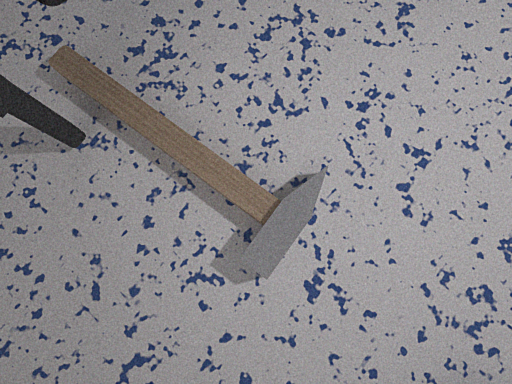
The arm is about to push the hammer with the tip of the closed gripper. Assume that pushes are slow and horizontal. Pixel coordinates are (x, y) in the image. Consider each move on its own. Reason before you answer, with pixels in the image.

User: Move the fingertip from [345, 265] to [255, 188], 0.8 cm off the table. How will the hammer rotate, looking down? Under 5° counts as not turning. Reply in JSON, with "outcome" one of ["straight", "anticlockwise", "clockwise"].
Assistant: Center of mass: [265, 213]
Looking along the push, its line passes 0.9 cm right of the center of mass.
Pushing on the right turns it counterclockwise.
Answer: {"outcome": "anticlockwise"}

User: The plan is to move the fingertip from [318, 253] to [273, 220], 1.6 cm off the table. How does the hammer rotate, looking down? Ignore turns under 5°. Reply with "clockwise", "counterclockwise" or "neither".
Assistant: Center of mass: [265, 213]
Looking along the push, its line passes 0.1 cm left of the center of mass.
That leaves almost no lever to turn it.
Answer: neither

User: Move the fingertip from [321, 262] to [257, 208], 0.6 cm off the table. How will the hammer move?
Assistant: Center of mass: [265, 213]
Looking along the push, its line passes 0.1 cm left of the center of mass.
That leaves almost no lever to turn it.
Answer: It slides along with almost no turn.

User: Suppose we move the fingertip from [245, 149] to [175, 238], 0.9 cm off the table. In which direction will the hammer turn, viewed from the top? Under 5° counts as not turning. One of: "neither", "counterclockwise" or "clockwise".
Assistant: Center of mass: [265, 213]
Looking along the push, its line passes 4.1 cm right of the center of mass.
Pushing on the right turns it counterclockwise.
Answer: counterclockwise

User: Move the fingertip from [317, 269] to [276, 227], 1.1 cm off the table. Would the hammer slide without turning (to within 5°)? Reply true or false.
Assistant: Center of mass: [265, 213]
Looking along the push, its line passes 0.2 cm left of the center of mass.
That leaves almost no lever to turn it.
Answer: true
